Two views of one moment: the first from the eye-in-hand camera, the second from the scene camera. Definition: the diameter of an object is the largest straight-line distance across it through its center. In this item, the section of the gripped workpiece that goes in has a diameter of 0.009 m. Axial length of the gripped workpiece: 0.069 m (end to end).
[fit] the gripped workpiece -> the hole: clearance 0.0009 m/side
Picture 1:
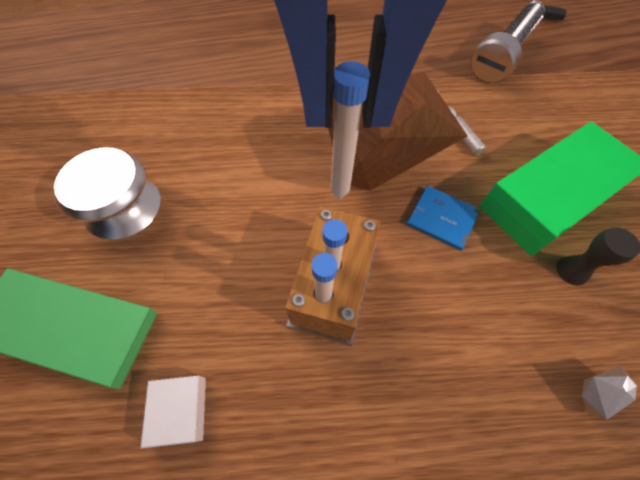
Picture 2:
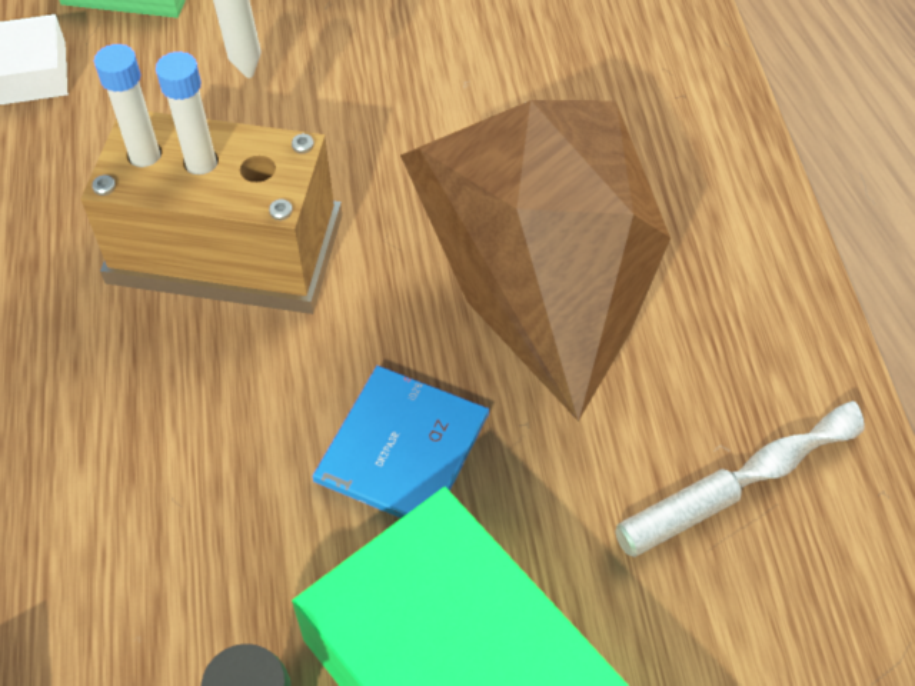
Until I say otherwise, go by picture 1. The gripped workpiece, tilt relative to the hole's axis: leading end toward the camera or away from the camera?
away
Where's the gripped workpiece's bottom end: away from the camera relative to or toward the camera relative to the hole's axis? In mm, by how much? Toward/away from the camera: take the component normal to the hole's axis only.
2.4 mm away
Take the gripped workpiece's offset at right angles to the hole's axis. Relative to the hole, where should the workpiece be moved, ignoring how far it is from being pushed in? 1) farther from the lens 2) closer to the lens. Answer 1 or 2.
2
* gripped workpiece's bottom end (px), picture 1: (339, 197)
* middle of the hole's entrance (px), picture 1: (340, 236)
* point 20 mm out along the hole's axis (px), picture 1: (342, 218)
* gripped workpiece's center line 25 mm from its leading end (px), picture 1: (342, 165)
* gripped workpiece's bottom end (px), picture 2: (249, 74)
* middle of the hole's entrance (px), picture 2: (257, 168)
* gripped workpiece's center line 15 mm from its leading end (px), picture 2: (239, 33)
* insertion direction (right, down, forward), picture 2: [0.00, 0.55, 0.83]
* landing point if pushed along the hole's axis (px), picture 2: (266, 162)
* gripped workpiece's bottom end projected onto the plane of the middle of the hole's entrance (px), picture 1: (336, 232)
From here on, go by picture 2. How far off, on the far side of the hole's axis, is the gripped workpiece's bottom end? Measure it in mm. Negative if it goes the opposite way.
+1.9
